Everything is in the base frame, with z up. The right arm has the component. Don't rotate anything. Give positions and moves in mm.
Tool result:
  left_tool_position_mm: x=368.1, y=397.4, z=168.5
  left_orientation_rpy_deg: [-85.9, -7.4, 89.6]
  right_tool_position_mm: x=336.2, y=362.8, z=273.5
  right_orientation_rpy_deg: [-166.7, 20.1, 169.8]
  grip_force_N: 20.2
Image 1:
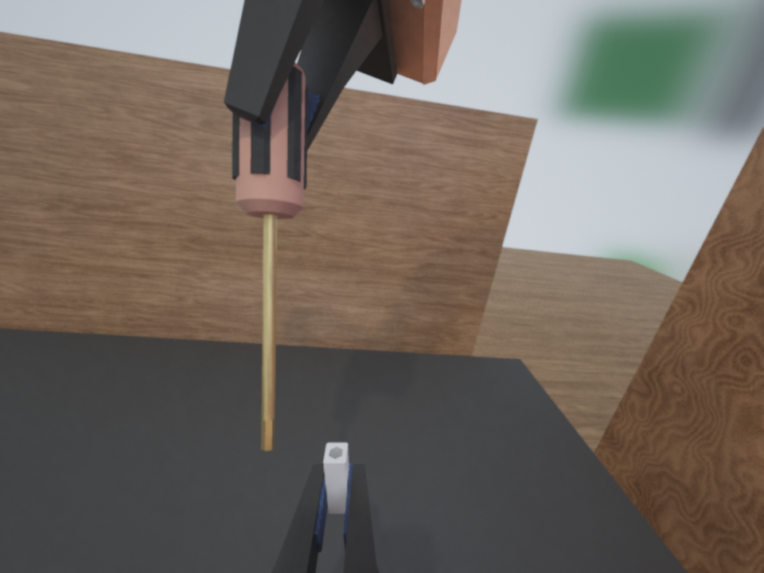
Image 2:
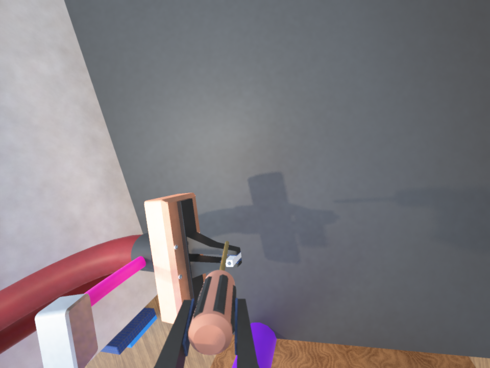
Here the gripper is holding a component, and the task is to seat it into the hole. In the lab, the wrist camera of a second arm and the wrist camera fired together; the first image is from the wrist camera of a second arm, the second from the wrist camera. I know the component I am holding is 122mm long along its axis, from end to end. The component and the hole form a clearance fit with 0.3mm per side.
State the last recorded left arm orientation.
[-85.9, -7.4, 89.6]
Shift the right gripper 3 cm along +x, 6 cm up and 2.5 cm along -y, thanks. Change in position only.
x=30.0, y=-25.0, z=60.0
